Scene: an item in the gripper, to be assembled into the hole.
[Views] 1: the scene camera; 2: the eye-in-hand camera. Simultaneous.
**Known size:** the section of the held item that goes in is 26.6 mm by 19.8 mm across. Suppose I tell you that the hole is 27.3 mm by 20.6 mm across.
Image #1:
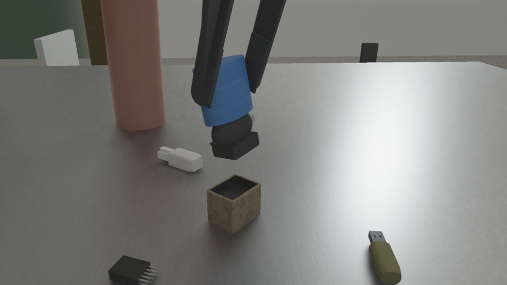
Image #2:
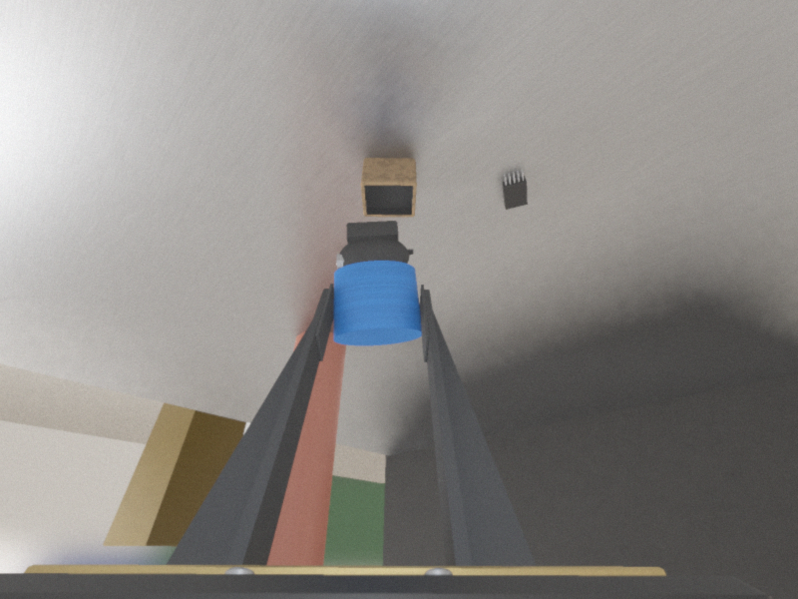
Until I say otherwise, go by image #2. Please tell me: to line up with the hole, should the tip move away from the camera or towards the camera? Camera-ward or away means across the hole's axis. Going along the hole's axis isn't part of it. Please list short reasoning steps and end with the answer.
Image #2: tip at [372, 233], hole at [388, 200]
Image #1: tip at [237, 150], hole at [234, 186]
Let g be the gap along the axis, d the offset away from image #2's camera, and s the offset to the right in image #2
s ≈ -8.1 mm
In image #2 it looks 17.4 mm out along the axis: 0.6 g + 0.8 d + 0.03 s = 17.4
In image #1 it looks 24.3 mm out along the axis: 0.87 g + 0.35 d - 0.35 s = 24.3
Solving: g = 22.6 mm, d = 5.1 mm
Answer: towards
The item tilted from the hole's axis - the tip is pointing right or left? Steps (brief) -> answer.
Tip at [372, 233]
50 mm back along its center line: [377, 316]
If it were straight, that would be at [367, 307]
The difference has a component of 10.4 px right
At about 2.14 px/mm, that's 10.4 / 2.14 = 4.9 mm
Its back end leans asin(4.9 / 50) = 6° that way, so its tip points left
Answer: left
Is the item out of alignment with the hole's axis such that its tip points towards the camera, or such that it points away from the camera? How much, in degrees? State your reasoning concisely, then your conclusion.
If it were straight, the item would be seen about 42° from end-on
It's seen about 51° from end-on
Its back end leans 51 - 42 = 9° away from the camera, so its tip points towards the camera
Answer: towards, 9°
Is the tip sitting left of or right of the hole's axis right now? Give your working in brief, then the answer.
Tip at [372, 233], hole at [388, 200]
Gap along the axis ≈ 22.8 mm
Pushed straight in, it lands at [374, 206]
Its miss has a component of 13.9 px left
Scale that way ≈ 1.72 px/mm
Offset = 13.9 / 1.72 = 8.1 mm
Answer: left
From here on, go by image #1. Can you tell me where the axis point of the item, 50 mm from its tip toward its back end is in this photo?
[222, 78]
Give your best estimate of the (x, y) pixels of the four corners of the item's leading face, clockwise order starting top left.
[214, 156], [238, 142], [259, 145], [235, 160]
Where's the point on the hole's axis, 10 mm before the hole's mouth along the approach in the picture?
[234, 173]
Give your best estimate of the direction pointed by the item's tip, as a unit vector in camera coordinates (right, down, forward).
[0.17, 0.92, 0.36]
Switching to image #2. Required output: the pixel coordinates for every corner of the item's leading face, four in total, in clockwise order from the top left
[347, 222], [395, 220], [395, 242], [351, 244]
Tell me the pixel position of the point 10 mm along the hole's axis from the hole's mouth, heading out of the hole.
[388, 211]
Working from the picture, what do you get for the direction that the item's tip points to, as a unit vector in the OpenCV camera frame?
[-0.08, -0.89, 0.45]
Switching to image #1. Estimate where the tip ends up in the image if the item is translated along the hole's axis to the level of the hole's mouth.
[237, 180]
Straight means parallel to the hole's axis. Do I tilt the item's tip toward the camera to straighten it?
No.
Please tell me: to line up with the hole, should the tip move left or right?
left
